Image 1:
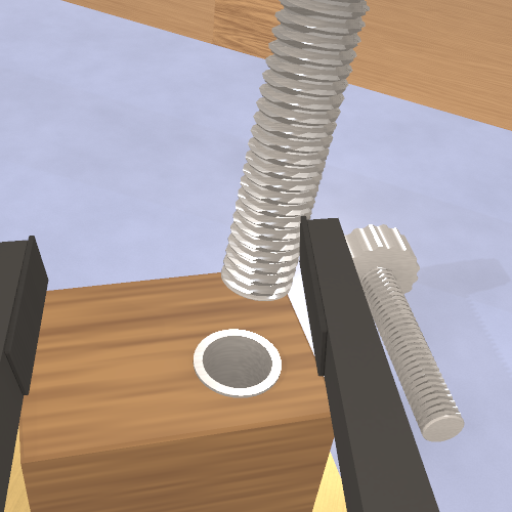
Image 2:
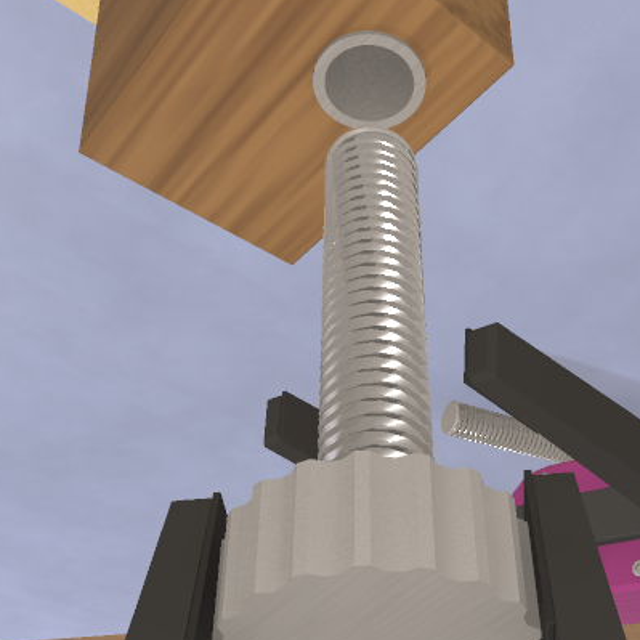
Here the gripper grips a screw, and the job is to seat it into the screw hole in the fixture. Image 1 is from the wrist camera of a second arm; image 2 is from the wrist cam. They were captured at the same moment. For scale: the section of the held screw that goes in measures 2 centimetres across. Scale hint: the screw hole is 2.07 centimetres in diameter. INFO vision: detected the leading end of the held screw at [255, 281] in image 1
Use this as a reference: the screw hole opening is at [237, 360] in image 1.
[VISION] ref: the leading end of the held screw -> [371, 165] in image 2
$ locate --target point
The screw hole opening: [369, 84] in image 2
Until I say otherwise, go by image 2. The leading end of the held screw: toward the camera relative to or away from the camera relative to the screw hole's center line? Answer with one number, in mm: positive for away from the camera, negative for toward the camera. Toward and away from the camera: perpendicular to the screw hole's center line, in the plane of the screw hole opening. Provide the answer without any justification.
-4
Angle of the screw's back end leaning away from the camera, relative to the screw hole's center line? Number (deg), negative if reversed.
-11
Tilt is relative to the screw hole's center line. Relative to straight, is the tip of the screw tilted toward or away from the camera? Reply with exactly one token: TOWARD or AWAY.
AWAY
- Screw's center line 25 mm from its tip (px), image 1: [275, 200]
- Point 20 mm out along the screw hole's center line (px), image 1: [243, 312]
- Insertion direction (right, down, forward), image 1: [-0.06, 0.73, 0.68]
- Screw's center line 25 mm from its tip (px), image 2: [372, 240]
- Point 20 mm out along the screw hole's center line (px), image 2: [370, 149]
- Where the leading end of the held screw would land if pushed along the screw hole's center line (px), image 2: [369, 69]
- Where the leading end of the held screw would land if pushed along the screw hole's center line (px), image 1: [245, 353]
